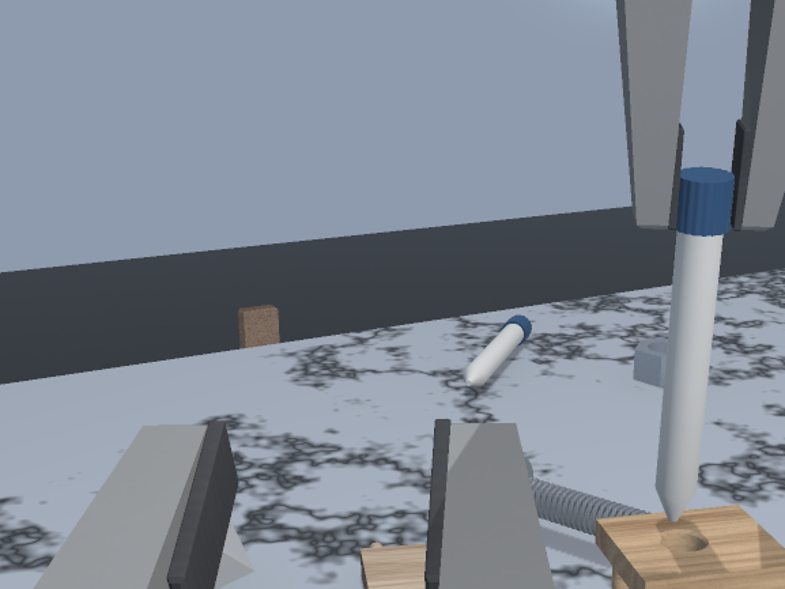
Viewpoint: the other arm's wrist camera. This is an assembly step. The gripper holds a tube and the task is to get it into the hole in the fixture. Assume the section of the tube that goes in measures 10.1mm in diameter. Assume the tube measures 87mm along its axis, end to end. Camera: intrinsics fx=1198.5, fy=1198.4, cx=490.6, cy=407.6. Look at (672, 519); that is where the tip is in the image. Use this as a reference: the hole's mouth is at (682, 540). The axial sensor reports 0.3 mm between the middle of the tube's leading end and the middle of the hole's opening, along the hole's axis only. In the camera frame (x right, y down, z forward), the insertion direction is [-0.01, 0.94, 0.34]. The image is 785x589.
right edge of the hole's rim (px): (705, 542)
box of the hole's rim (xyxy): [660, 530, 705, 550]
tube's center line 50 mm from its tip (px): (690, 333)
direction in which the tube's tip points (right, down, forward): [-0.01, 0.89, 0.45]
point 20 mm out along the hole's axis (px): (688, 462)
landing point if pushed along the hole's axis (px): (672, 520)
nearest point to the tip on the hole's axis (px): (682, 539)
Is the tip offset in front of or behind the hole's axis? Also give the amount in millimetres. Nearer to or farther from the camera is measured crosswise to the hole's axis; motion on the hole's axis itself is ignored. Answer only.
behind, 10.8 mm
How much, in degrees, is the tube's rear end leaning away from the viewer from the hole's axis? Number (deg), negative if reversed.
-7
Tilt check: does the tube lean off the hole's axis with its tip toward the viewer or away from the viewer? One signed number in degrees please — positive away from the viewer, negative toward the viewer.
+7
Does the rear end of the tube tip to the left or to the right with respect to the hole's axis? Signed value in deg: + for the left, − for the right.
-1
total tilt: 7 deg
